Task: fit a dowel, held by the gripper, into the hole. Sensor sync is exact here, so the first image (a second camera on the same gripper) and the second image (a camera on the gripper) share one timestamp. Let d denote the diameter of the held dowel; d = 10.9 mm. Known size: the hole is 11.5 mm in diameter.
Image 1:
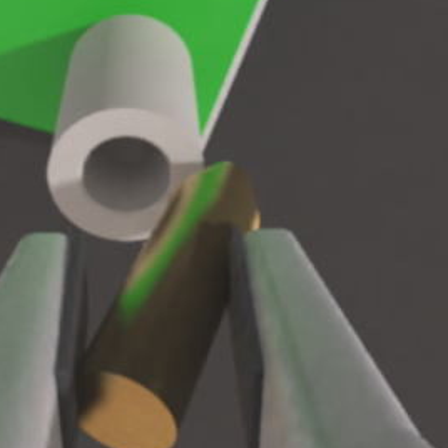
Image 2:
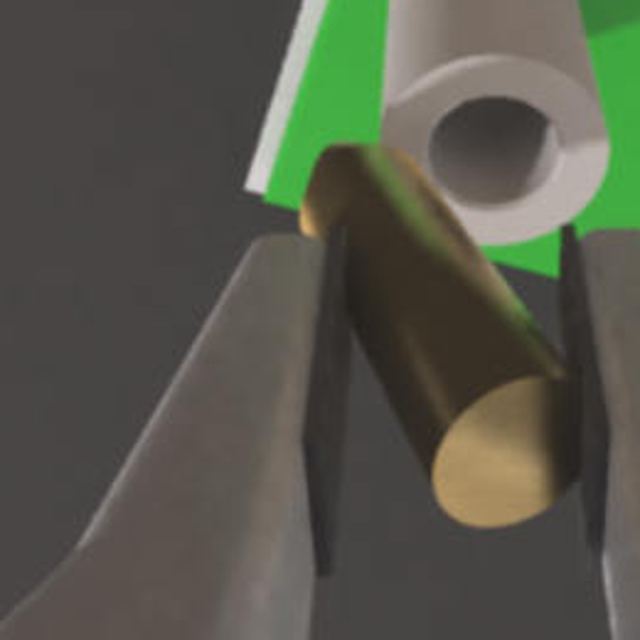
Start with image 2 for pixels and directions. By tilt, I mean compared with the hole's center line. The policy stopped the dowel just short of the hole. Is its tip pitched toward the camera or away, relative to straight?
Its tip is pitched away from the camera.
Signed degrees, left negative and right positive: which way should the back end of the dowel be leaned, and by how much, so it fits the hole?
-21°
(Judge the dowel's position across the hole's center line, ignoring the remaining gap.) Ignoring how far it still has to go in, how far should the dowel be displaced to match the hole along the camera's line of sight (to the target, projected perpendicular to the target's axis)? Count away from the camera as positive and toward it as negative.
-0.8 mm
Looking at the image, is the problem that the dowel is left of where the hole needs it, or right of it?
It's left of it.
